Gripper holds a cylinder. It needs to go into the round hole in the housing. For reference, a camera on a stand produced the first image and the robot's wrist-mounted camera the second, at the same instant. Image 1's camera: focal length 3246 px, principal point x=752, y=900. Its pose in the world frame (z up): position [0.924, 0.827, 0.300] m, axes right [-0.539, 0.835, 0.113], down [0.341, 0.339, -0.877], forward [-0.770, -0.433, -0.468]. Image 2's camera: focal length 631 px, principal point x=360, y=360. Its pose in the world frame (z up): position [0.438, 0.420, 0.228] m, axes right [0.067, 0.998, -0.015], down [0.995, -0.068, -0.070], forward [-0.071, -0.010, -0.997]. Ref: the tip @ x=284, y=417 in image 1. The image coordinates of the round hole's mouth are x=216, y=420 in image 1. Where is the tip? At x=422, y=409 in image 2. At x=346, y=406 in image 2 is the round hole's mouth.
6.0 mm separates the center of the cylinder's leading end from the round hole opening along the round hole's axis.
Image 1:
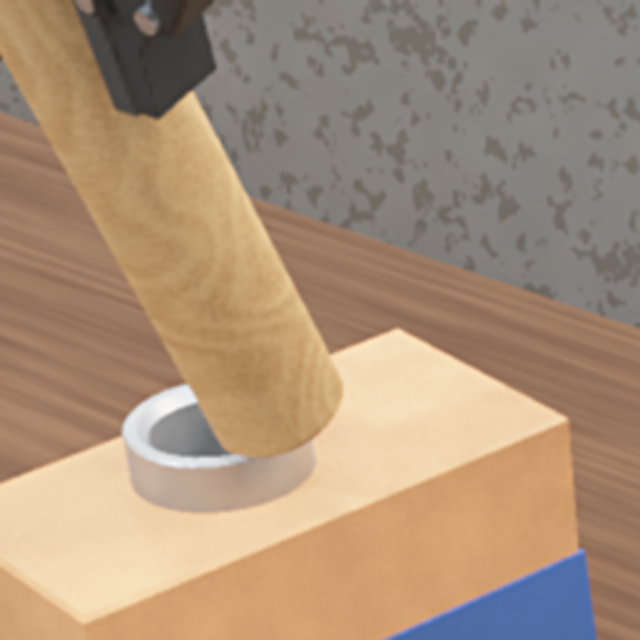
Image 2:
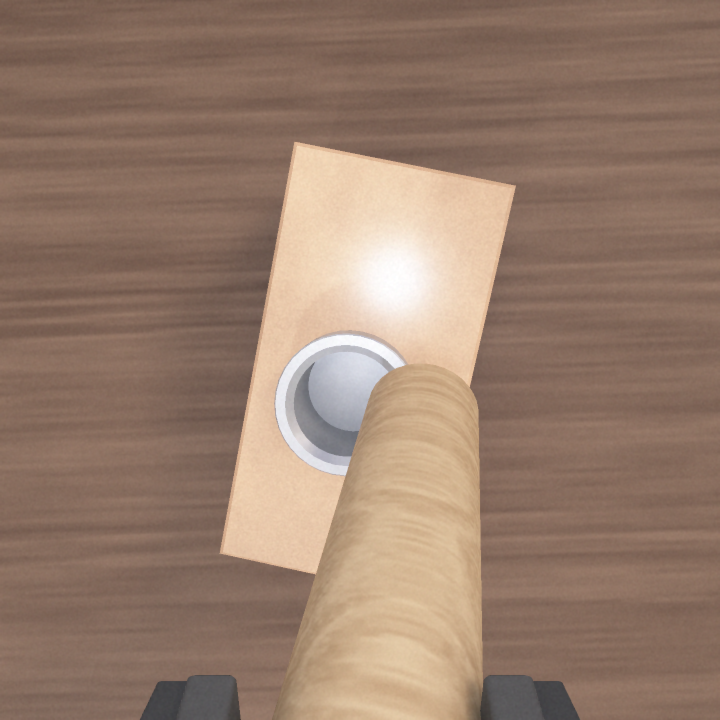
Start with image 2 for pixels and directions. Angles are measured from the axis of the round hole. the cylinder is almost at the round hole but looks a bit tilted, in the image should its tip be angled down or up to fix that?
its tip should be angled down.
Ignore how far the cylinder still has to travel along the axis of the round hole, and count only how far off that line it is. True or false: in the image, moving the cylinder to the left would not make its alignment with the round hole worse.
True
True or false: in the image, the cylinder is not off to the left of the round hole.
True
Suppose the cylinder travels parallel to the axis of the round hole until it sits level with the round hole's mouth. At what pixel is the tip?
x=421, y=404
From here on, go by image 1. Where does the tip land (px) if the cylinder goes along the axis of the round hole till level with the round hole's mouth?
x=288, y=444
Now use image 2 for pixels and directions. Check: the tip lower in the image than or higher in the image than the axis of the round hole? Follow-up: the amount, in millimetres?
Higher, 1 mm
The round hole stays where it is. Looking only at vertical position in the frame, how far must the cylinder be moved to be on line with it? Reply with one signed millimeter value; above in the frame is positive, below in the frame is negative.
-1 mm
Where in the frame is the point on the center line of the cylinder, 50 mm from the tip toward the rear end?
x=403, y=546
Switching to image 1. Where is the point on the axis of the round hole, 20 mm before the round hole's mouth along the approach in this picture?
x=203, y=331
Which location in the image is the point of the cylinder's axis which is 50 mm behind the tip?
x=176, y=218
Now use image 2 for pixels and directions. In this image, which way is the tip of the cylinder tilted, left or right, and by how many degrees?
Right, 6 degrees
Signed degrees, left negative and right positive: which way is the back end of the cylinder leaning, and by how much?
-6°
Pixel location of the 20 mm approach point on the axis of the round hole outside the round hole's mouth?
x=339, y=423
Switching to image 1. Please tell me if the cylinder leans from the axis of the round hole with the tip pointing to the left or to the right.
Right
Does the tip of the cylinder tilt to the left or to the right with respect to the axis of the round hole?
Right
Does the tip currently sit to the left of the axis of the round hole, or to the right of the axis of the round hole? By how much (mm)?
Right, 14 mm
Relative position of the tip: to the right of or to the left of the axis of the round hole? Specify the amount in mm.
Right, 14 mm
